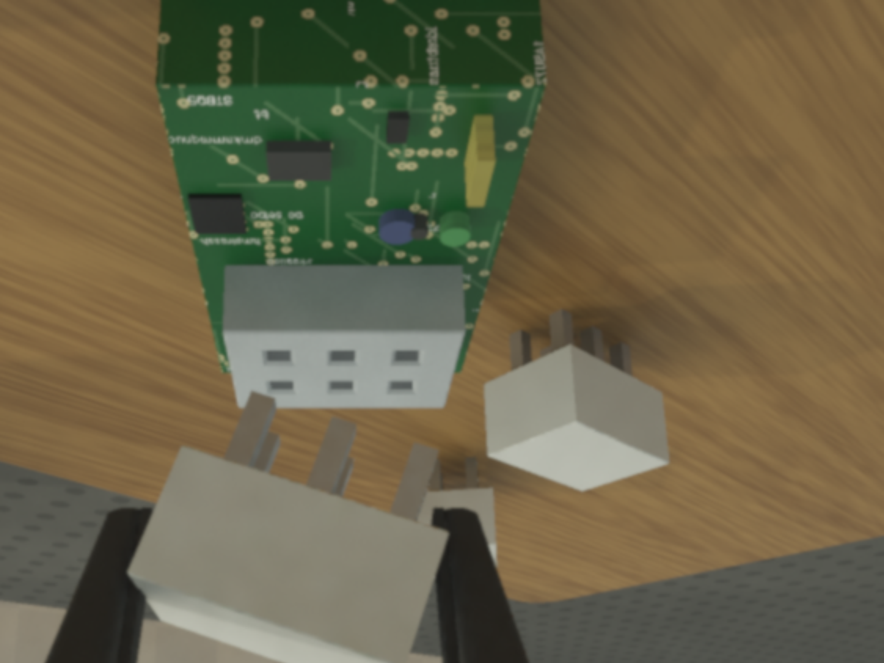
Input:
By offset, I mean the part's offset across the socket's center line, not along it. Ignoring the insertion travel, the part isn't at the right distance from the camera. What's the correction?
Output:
Move it farther from the camera.

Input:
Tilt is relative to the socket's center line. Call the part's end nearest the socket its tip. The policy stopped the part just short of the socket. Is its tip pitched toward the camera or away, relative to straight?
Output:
Its tip is pitched away from the camera.

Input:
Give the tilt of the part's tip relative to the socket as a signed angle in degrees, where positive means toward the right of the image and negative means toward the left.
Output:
+19.1°
